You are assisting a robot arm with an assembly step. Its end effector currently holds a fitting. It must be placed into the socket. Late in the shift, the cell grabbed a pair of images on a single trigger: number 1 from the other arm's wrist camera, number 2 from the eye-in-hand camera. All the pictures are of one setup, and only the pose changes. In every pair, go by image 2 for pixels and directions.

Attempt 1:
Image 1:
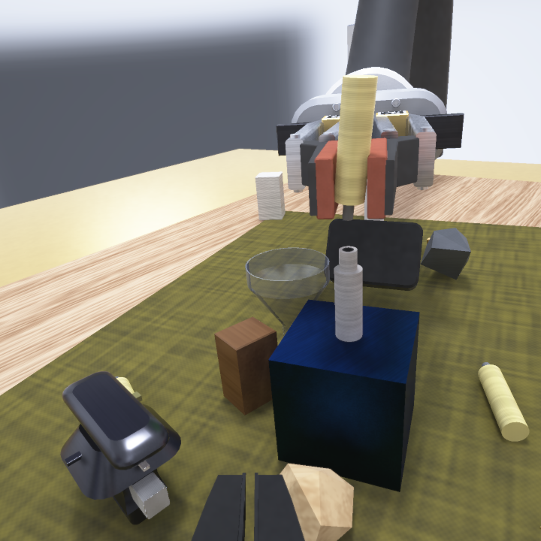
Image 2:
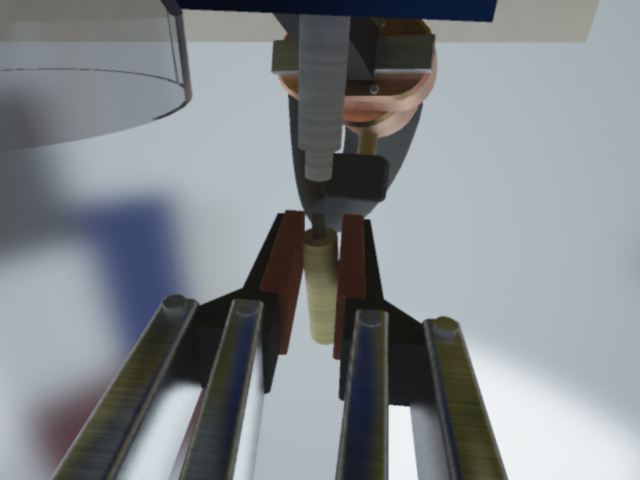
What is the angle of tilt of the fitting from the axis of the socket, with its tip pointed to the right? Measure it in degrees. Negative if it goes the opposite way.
-6
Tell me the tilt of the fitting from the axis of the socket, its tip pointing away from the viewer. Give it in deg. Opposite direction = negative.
-3
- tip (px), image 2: (317, 215)
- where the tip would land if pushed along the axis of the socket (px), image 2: (319, 172)
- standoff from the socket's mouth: 13 mm

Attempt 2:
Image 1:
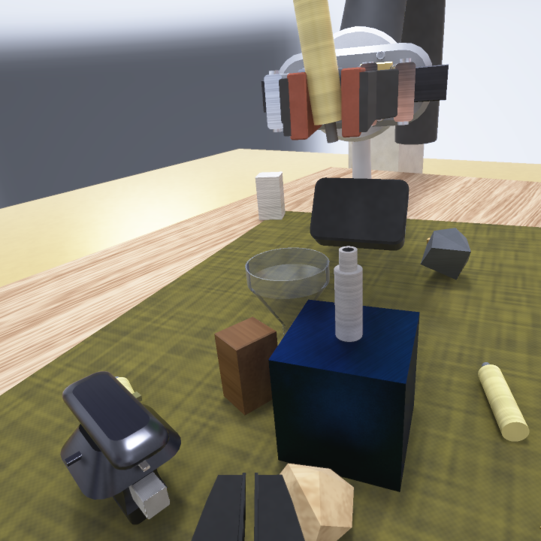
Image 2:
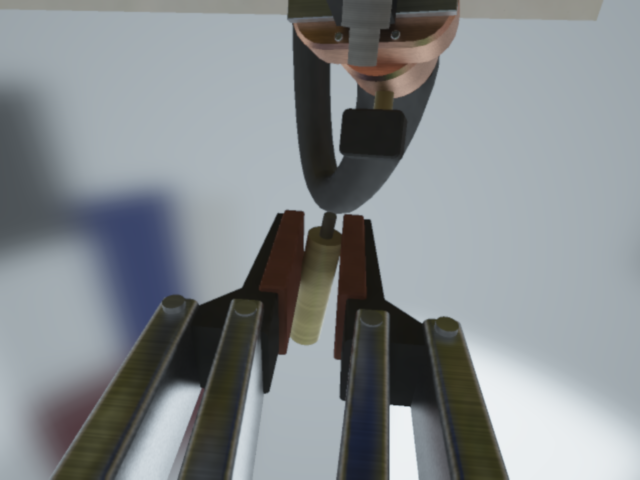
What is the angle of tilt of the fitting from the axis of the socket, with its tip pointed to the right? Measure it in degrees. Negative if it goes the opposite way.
8
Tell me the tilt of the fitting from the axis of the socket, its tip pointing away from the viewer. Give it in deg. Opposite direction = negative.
0
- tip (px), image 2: (330, 215)
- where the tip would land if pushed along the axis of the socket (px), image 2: (339, 65)
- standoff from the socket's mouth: 40 mm

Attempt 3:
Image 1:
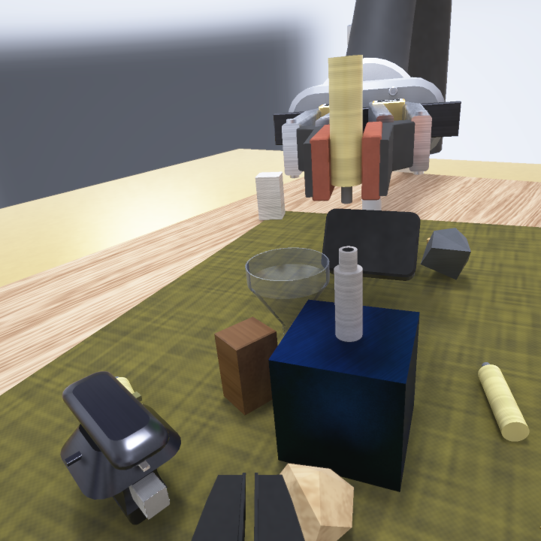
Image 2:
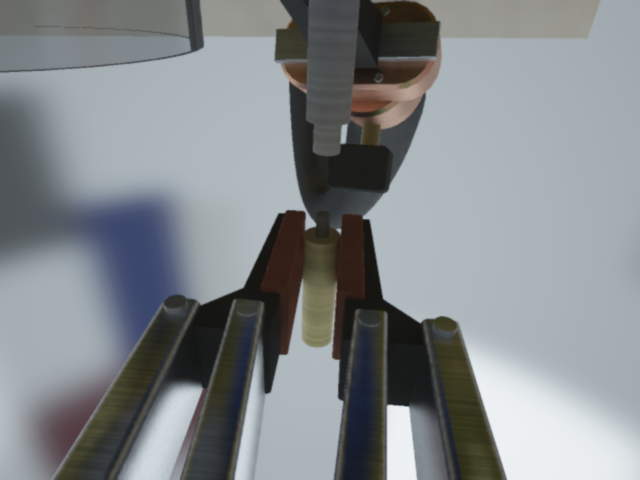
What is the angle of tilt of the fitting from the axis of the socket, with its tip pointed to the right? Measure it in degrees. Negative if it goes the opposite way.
0
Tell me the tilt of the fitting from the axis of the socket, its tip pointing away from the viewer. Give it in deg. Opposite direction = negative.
0
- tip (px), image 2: (323, 213)
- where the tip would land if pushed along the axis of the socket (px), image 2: (326, 149)
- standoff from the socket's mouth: 19 mm

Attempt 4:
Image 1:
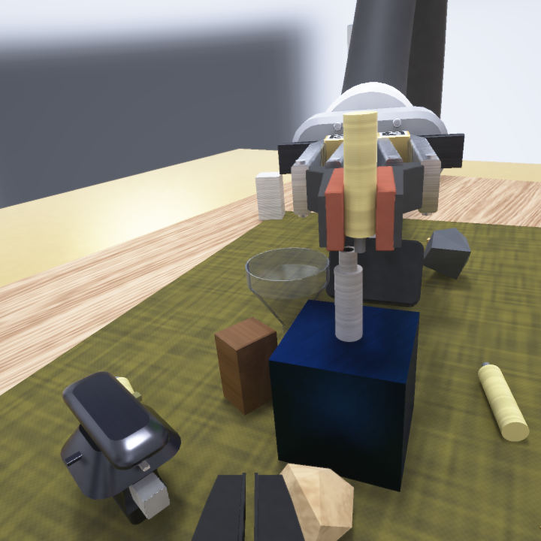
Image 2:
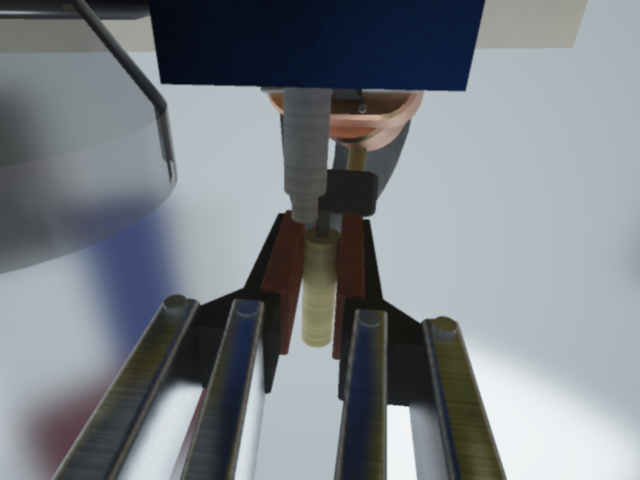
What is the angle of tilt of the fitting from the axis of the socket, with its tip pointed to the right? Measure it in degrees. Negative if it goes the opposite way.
0
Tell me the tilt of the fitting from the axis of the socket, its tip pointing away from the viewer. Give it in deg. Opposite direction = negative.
0
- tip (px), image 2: (323, 213)
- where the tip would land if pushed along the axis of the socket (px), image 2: (323, 206)
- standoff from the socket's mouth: 2 mm

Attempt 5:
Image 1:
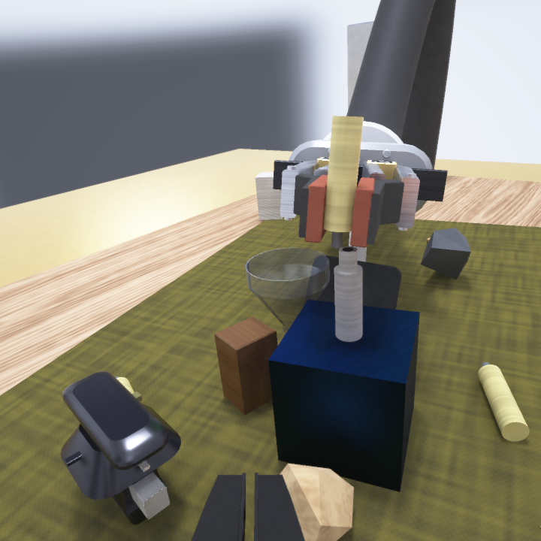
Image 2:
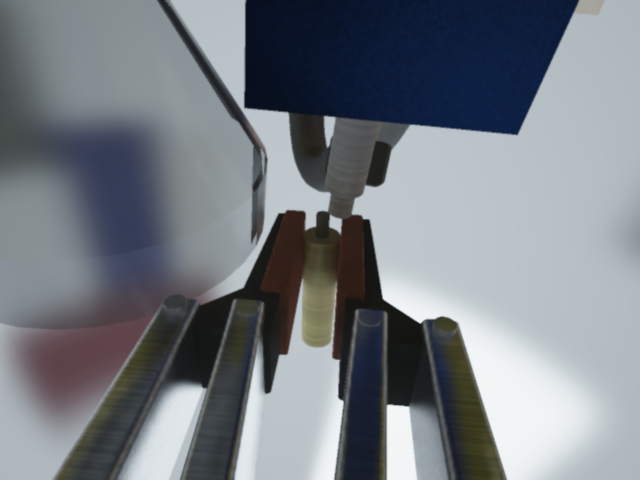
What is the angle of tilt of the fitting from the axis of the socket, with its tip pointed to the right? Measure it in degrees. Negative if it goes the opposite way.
-6
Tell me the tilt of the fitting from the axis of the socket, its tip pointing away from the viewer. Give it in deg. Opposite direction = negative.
7
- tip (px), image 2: (323, 213)
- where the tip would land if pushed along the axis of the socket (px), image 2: (323, 212)
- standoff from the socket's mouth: 0 mm
